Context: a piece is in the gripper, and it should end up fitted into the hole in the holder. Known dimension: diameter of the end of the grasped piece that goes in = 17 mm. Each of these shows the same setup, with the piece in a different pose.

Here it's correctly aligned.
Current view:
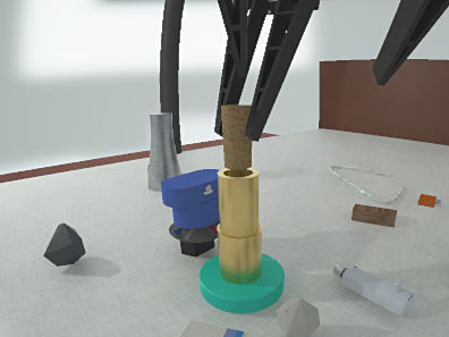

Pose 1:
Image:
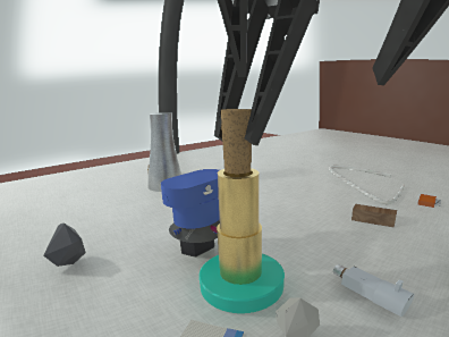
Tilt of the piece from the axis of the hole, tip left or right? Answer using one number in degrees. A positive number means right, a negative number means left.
0
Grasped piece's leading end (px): (237, 170)
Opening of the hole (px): (238, 172)
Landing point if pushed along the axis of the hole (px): (237, 172)
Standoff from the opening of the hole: 1.6 mm
